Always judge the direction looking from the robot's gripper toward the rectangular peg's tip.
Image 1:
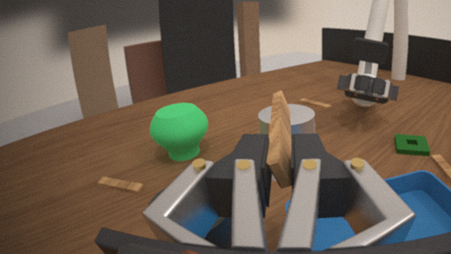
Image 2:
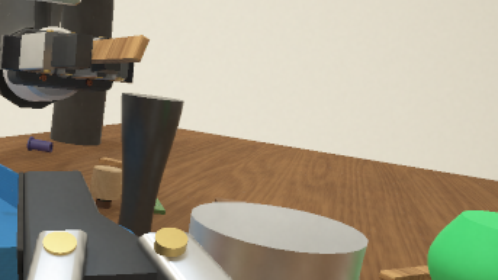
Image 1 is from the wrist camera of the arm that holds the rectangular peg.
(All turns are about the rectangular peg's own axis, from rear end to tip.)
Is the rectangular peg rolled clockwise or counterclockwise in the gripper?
counterclockwise
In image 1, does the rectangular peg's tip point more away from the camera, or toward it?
away
